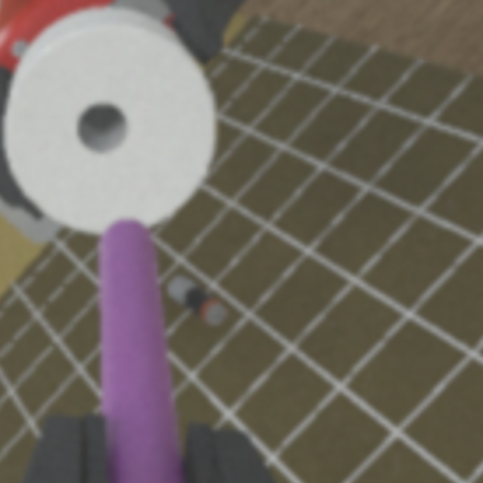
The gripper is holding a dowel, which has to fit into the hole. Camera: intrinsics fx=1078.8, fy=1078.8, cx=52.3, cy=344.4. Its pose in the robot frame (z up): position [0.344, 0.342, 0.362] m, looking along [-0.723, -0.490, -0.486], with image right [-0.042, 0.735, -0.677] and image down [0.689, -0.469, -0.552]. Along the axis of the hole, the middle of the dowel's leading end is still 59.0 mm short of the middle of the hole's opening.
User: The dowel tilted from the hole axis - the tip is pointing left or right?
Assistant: right
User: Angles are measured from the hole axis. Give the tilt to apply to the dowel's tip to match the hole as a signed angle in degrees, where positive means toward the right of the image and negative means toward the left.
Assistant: -2°
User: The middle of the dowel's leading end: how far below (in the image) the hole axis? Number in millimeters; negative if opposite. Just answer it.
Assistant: 2.5
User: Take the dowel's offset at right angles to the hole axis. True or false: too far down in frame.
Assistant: True
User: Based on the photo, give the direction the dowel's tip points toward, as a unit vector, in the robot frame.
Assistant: [-0.96, -0.20, -0.21]
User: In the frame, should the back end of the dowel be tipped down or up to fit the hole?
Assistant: up
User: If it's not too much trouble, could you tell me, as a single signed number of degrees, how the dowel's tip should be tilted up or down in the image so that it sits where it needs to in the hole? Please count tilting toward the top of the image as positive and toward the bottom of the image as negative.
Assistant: -2°
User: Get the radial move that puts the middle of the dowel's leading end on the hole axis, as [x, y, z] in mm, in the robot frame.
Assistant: [-0.7, 0.4, 2.8]
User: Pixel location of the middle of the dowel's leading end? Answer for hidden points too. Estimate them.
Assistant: (127, 243)
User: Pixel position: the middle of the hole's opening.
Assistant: (102, 128)
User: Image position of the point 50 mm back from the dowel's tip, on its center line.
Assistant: (139, 424)
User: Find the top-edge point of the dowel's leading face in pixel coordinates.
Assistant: (127, 218)
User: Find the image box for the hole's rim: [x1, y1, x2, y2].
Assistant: [76, 102, 127, 153]
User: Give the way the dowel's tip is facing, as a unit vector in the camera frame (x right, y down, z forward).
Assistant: [0.04, -0.45, 0.89]
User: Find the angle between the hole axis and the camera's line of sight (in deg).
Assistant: 14 degrees
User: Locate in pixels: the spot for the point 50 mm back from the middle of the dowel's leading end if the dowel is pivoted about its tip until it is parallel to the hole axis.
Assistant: (153, 410)
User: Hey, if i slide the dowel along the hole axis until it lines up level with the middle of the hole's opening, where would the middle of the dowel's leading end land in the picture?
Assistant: (110, 141)
